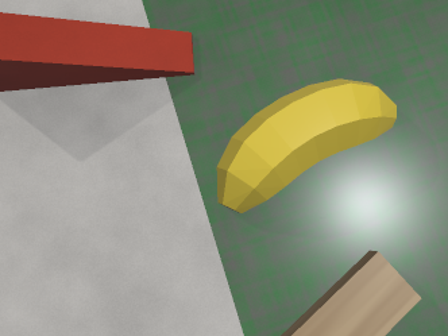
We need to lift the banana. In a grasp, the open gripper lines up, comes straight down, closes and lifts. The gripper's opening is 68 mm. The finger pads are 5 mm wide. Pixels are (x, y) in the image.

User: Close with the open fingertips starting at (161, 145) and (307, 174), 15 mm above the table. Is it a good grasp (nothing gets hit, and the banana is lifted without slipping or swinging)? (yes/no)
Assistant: no
